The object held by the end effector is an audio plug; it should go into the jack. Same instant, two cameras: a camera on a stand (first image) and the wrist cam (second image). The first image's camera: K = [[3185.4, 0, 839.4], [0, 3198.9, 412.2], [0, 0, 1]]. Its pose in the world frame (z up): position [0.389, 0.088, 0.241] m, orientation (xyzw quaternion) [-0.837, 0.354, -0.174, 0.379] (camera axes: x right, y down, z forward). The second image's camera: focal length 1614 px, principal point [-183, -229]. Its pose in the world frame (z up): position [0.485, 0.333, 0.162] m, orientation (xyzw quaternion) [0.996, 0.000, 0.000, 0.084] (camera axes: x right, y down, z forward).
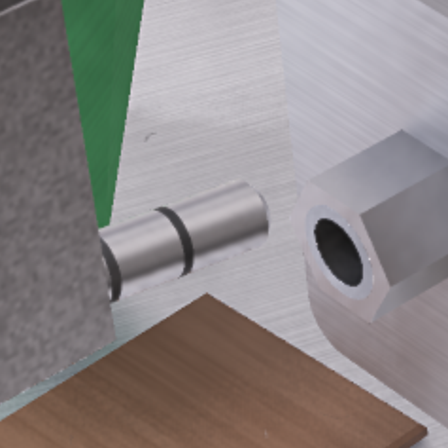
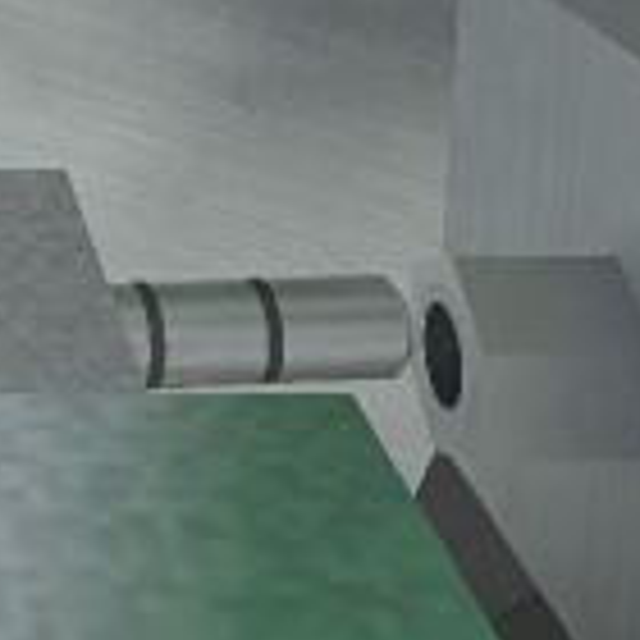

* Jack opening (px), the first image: [339, 252]
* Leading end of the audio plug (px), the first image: [256, 210]
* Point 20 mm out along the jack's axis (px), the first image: [161, 351]
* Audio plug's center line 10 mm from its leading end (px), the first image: [163, 244]
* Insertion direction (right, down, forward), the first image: [0.69, -0.46, 0.56]
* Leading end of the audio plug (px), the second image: [397, 325]
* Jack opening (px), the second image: [442, 355]
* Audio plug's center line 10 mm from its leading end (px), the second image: [247, 330]
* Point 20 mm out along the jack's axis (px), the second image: [145, 355]
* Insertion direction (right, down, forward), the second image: [1.00, 0.00, 0.00]
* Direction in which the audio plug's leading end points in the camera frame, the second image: [0.99, 0.01, 0.14]
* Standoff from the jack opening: 5.1 mm
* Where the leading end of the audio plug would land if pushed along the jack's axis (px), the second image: [477, 325]
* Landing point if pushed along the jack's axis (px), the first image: [300, 186]

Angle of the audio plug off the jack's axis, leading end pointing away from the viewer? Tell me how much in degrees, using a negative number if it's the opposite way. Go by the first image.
3.8

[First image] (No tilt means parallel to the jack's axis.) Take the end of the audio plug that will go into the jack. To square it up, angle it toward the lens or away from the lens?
Toward the lens

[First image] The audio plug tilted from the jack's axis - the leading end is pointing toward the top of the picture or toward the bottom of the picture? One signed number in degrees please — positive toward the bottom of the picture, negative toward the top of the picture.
6.9

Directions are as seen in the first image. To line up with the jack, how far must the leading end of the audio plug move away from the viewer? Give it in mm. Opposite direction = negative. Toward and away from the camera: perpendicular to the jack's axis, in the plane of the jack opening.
-0.2

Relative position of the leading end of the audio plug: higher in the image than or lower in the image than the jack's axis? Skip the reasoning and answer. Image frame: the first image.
Higher

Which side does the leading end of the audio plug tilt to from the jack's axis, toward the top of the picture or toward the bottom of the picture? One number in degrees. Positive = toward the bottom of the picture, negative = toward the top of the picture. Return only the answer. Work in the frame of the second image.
-2.0

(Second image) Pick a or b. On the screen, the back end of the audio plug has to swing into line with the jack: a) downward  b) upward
b
